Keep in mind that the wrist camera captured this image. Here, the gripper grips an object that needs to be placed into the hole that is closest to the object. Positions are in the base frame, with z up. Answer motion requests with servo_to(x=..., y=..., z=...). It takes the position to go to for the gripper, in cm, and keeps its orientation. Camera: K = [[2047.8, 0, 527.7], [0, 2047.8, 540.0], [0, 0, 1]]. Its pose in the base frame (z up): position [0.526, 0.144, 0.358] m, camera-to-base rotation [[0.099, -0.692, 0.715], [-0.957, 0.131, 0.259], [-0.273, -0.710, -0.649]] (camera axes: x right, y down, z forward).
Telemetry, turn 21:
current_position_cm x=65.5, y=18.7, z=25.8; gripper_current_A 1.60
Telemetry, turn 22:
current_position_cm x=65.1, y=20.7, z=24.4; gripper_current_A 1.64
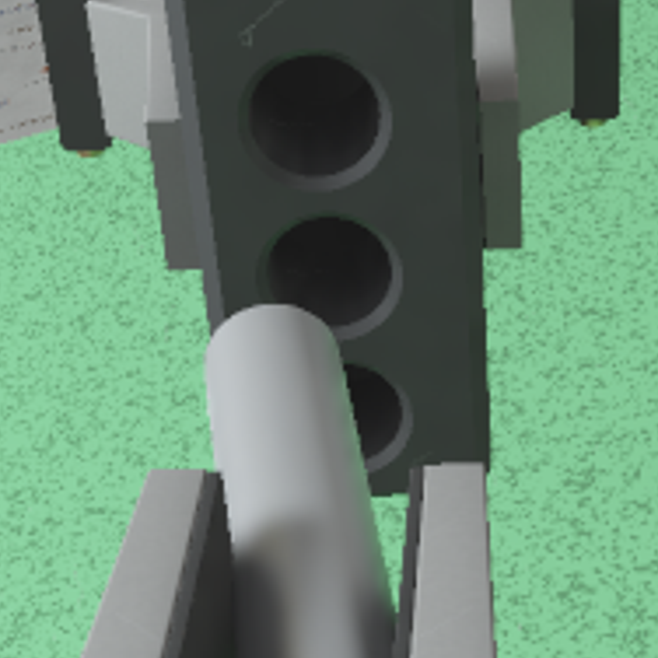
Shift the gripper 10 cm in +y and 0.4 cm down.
servo_to(x=65.1, y=30.7, z=24.0)

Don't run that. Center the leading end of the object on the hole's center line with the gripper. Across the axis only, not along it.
servo_to(x=65.2, y=20.2, z=24.6)
